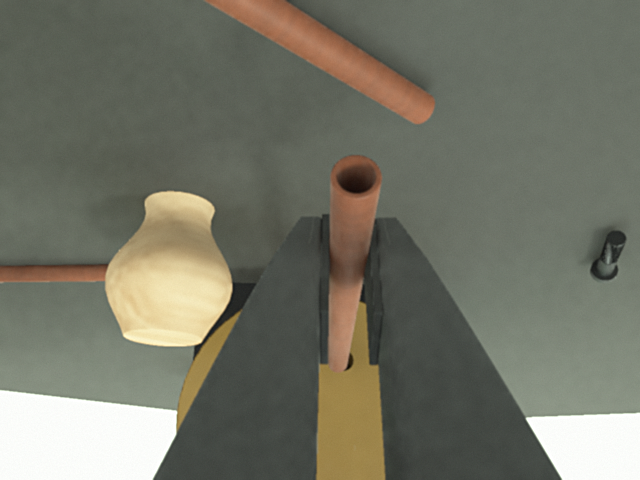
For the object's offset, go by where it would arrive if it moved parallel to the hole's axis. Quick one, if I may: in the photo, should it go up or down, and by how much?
Up, 1.6 mm

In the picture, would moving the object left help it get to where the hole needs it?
No

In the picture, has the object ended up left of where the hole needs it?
Yes
